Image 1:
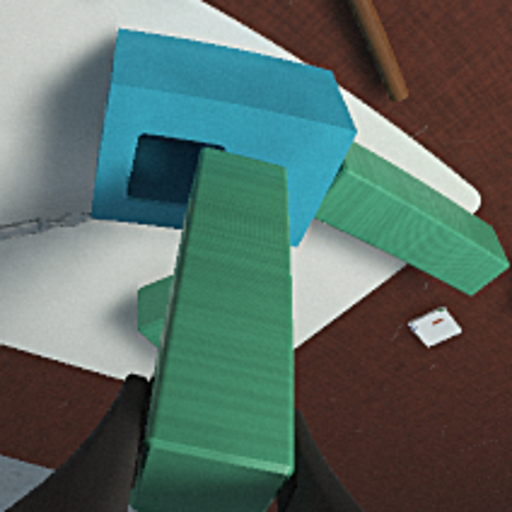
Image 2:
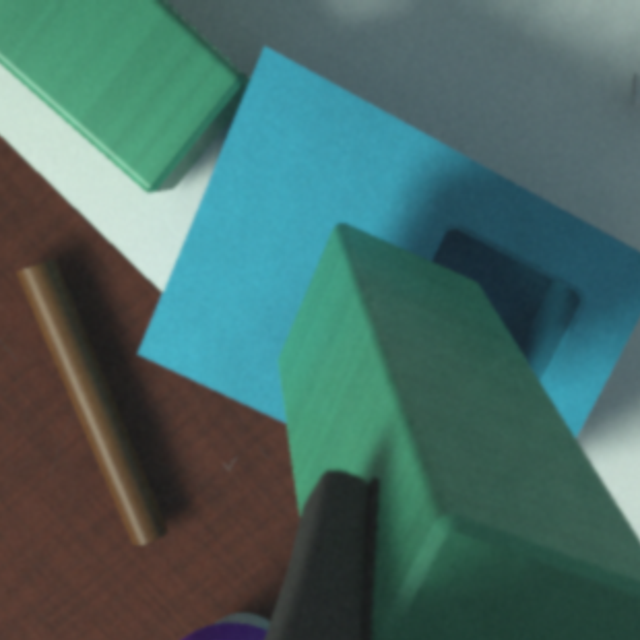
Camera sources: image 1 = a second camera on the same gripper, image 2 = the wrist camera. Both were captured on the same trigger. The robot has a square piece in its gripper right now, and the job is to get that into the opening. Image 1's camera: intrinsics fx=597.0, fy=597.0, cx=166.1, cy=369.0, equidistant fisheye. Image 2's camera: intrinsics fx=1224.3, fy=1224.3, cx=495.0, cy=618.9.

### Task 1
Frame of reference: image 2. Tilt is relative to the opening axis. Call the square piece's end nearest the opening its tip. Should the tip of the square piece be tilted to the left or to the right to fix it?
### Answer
The tip should be tilted to the right.
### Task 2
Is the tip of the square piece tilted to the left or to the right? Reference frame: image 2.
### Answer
The tip is tilted to the left.
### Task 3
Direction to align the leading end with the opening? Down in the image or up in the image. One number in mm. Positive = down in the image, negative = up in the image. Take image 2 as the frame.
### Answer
3.0
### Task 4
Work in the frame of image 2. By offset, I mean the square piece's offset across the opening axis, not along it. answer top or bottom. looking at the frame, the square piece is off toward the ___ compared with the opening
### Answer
top
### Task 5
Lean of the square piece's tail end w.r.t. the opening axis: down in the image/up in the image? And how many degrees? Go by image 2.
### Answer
Down, 11°
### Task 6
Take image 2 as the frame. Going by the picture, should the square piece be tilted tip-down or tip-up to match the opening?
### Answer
tip-down
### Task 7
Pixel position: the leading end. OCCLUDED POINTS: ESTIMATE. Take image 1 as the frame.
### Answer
x=234, y=190
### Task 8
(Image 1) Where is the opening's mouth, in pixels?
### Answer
x=173, y=173
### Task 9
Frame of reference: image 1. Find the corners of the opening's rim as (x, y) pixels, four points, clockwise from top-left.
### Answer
x=138, y=134, x=224, y=148, x=203, y=209, x=125, y=198
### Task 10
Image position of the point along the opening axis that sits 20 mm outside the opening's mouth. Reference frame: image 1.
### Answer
x=174, y=213
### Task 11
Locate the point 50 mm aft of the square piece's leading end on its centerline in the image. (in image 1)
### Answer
x=225, y=291
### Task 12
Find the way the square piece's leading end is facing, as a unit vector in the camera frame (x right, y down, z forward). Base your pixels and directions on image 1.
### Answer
[0.13, -0.74, 0.65]
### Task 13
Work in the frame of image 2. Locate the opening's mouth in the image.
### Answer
x=483, y=331
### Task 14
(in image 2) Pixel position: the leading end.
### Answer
x=378, y=324
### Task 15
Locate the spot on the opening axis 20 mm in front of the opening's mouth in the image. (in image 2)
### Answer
x=494, y=347
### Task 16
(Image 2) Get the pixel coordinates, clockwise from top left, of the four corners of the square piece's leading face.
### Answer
x=339, y=226, x=473, y=286, x=413, y=412, x=283, y=361
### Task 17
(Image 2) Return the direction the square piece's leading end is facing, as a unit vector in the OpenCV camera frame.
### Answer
[-0.20, -0.52, 0.83]
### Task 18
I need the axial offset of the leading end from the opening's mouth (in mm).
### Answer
11.6 mm
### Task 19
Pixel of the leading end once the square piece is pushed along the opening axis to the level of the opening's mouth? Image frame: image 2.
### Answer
x=377, y=316
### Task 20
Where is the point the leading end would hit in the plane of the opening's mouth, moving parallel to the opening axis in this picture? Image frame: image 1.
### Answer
x=231, y=168
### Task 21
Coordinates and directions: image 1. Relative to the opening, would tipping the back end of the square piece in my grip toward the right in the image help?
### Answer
Yes
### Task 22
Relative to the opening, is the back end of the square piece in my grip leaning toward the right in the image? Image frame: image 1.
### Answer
No
